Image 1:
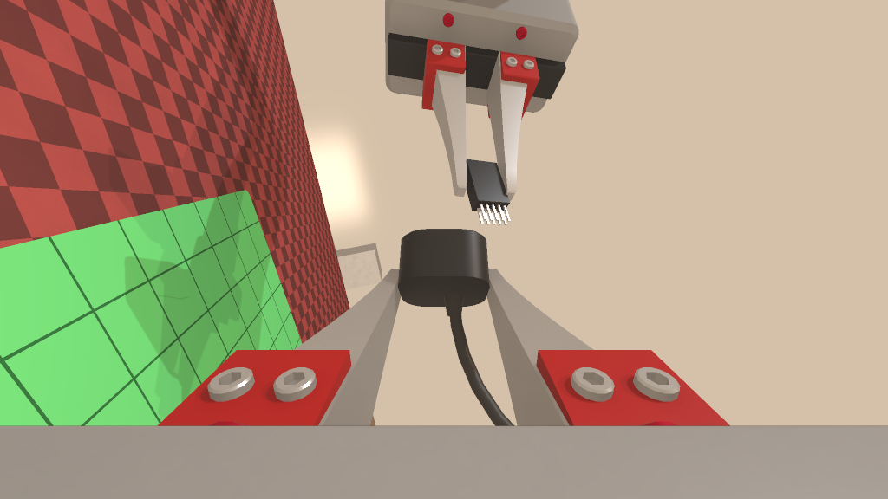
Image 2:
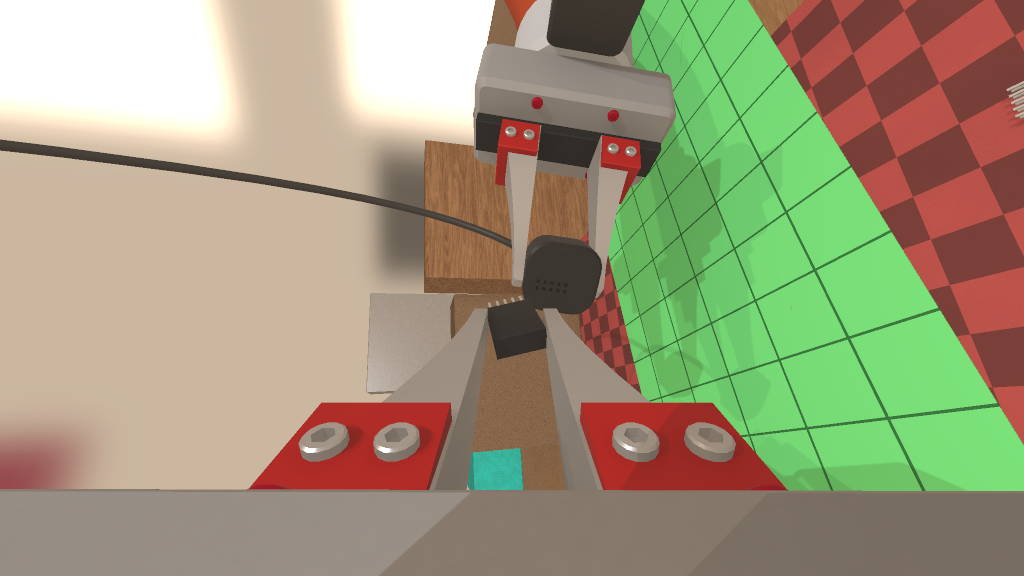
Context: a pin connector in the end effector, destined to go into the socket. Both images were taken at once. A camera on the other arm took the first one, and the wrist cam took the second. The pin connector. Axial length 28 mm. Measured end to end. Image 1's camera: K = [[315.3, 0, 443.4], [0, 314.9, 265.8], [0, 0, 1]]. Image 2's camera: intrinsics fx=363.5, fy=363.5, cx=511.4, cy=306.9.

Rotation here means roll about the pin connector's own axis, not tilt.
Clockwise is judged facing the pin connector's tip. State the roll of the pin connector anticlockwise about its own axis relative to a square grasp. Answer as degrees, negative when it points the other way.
-10
